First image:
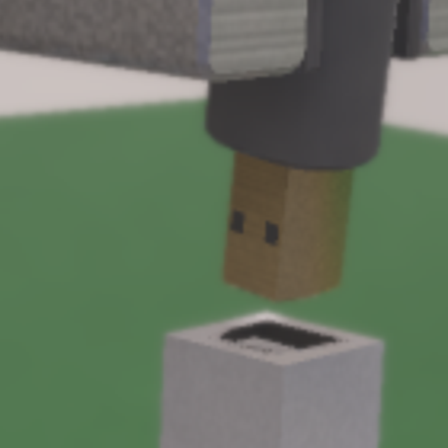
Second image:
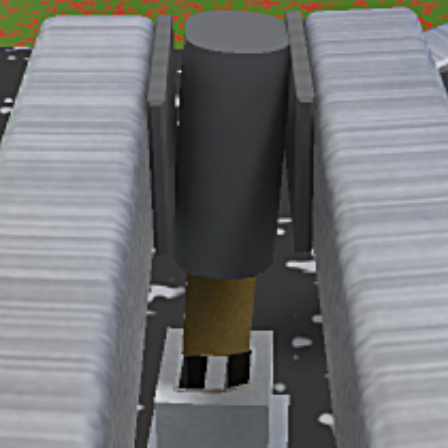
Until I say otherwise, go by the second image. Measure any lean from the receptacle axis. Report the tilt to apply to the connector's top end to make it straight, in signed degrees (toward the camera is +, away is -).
+8°
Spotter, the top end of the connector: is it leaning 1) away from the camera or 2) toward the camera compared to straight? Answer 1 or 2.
1
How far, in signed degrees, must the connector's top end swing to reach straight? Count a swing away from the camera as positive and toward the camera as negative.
-8°
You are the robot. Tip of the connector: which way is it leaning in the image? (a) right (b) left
b
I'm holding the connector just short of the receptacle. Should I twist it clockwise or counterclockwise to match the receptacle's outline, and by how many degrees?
Clockwise, 4 degrees.
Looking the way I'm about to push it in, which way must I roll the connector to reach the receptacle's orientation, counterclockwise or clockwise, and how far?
Clockwise, 4°.
